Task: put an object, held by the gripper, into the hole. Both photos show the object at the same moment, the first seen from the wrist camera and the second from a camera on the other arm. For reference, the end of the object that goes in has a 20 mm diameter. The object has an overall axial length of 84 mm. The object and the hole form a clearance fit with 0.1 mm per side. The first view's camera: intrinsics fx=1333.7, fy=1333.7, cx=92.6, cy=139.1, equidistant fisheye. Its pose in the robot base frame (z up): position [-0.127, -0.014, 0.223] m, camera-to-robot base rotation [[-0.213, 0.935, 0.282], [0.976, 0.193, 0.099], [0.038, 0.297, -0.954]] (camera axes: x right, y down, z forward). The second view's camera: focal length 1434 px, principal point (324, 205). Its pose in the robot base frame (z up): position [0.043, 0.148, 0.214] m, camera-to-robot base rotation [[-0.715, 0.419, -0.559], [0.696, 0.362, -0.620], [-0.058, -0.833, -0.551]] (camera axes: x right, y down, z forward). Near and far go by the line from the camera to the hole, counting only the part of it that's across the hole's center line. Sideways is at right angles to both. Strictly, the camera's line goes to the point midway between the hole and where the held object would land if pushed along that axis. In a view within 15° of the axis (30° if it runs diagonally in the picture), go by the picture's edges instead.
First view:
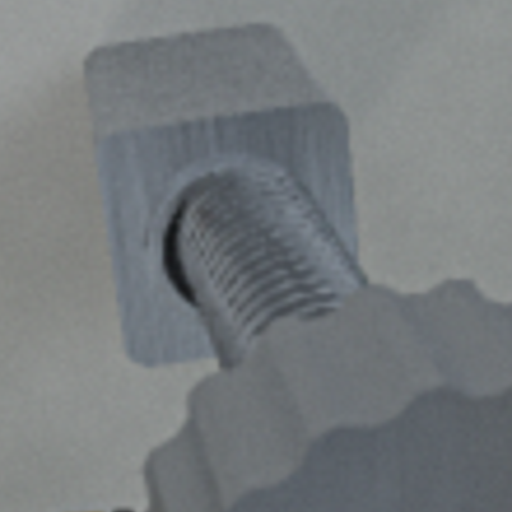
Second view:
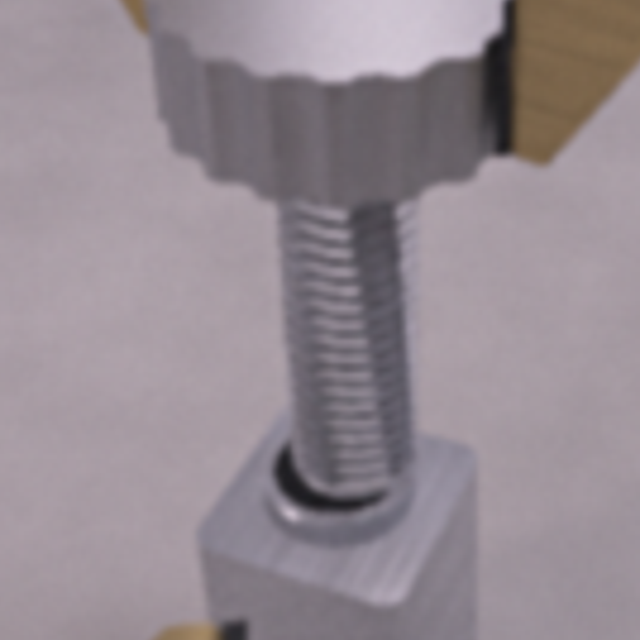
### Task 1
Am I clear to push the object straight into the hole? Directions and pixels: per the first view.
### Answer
Not yet. Tilt the object's back end 2.2 degrees left and 3.1 degrees closer to the camera, pivoting on its tip. Move the object 2 mm left and 2 mm farther from the camera. Then push it straight in.
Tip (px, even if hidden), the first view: (247, 229)
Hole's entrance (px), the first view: (235, 248)
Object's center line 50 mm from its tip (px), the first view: (343, 421)
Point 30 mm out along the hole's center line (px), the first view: (271, 345)
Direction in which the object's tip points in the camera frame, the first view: [-0.09, -0.33, 0.94]
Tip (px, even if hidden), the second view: (354, 455)
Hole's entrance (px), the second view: (337, 467)
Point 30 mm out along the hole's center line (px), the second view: (326, 315)
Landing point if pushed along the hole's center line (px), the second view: (355, 458)
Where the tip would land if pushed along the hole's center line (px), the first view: (246, 227)
